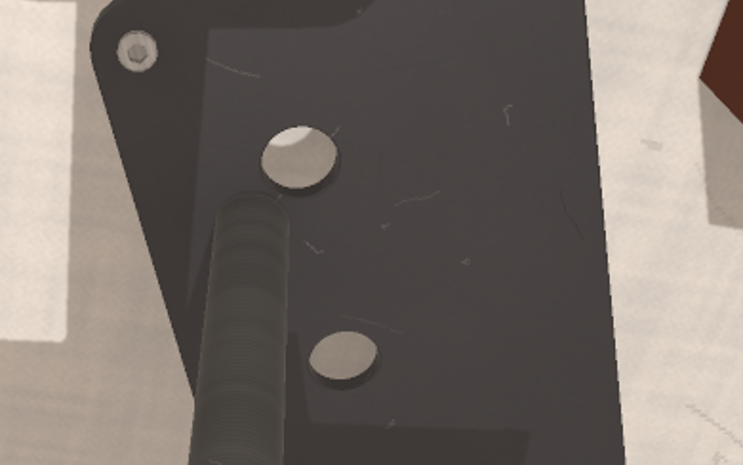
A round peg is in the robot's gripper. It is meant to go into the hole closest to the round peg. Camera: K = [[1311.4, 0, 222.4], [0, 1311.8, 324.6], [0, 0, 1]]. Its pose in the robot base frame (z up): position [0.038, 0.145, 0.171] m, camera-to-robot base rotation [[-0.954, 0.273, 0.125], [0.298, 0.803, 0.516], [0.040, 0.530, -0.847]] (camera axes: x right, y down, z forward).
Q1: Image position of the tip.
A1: (252, 225)
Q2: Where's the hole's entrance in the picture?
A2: (300, 163)
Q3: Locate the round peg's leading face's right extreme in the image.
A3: (288, 220)
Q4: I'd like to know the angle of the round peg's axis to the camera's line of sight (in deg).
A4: 31.7°
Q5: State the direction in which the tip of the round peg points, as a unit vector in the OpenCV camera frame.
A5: [0.05, -0.59, 0.81]
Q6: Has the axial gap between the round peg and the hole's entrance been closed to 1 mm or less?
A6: yes
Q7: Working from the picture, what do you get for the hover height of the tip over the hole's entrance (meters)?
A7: 0.0007 m
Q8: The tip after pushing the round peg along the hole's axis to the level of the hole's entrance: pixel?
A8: (251, 222)
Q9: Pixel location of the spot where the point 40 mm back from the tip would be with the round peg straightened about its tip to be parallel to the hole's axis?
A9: (277, 420)
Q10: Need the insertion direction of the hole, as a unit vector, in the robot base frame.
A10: [0.00, 0.00, -1.00]
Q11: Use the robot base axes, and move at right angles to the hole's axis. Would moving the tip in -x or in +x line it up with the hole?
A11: -x
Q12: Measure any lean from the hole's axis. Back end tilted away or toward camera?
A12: away
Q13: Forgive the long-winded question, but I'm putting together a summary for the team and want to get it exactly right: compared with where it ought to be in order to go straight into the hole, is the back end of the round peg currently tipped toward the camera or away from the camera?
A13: Away
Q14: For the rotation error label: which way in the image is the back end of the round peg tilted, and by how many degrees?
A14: Left, 6.0°
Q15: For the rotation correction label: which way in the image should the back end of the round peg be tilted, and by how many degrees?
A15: Right, 6.0°
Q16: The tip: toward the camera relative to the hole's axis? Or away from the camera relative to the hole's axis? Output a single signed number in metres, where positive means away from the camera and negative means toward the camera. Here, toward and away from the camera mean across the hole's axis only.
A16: 0.0066
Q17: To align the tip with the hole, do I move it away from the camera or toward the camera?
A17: toward
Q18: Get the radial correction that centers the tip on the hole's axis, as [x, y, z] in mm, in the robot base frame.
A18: [-7.7, -5.7, 0.0]
